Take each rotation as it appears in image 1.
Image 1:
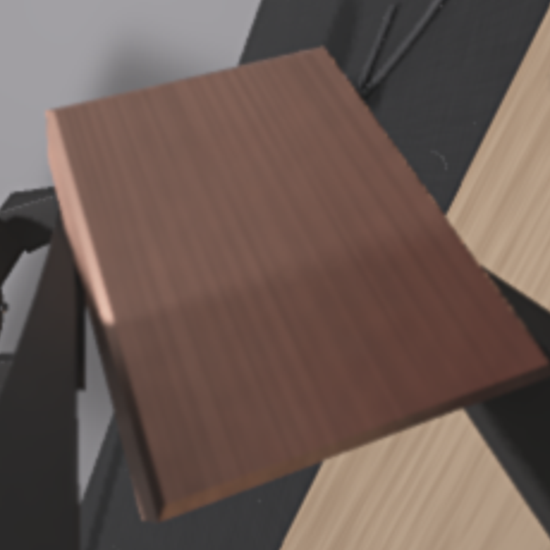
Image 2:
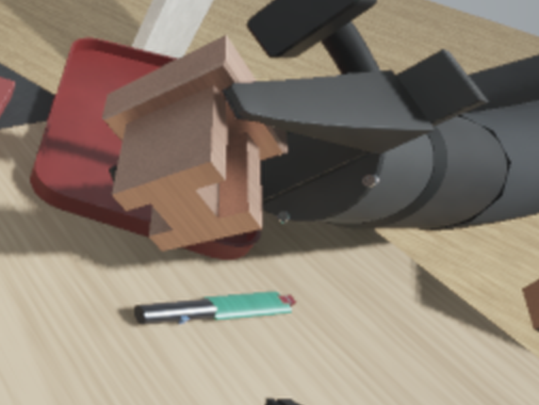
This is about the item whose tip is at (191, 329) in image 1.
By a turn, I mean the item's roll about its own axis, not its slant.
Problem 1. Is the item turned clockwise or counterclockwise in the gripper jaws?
Counterclockwise
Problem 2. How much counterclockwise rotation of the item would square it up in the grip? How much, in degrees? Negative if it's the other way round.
-15
